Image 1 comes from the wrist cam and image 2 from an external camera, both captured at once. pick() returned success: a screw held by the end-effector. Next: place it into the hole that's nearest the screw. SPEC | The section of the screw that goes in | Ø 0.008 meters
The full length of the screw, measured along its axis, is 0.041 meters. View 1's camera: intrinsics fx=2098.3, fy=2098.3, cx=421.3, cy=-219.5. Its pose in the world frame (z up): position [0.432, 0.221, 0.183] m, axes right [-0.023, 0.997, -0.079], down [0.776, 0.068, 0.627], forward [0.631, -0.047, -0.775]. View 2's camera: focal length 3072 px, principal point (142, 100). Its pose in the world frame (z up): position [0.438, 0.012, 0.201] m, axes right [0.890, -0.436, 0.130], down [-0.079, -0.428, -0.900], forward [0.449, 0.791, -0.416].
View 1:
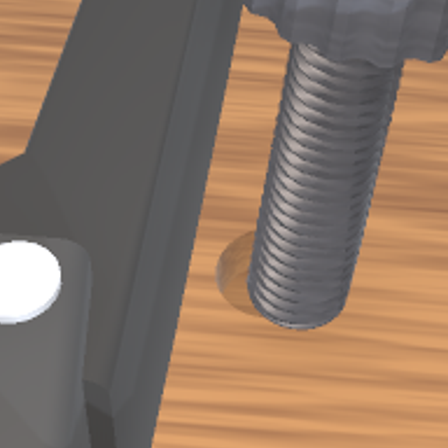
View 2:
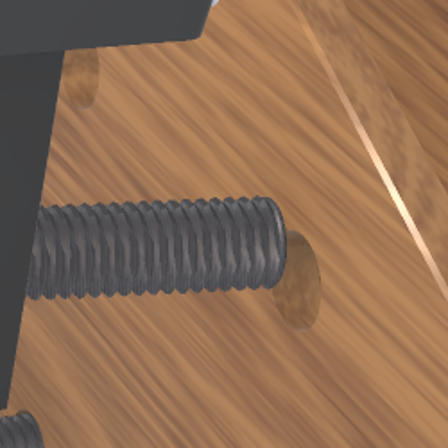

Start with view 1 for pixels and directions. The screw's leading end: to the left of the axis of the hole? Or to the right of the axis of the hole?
Right
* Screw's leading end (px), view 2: (270, 242)
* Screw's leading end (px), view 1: (297, 289)
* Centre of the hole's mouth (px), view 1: (271, 271)
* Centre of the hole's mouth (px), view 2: (295, 281)
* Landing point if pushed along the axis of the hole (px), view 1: (297, 301)
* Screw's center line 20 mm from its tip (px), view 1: (334, 113)

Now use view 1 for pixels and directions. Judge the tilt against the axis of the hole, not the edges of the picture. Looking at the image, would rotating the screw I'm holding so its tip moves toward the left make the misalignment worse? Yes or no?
Yes

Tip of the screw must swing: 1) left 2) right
2

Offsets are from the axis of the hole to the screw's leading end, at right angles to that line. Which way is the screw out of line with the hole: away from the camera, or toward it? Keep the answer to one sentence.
It is out of line toward the camera.
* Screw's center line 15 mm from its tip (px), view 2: (101, 249)
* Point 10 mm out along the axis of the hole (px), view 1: (268, 187)
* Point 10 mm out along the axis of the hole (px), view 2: (190, 293)
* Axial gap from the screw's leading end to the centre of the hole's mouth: 2 mm
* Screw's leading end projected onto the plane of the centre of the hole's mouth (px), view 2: (286, 240)
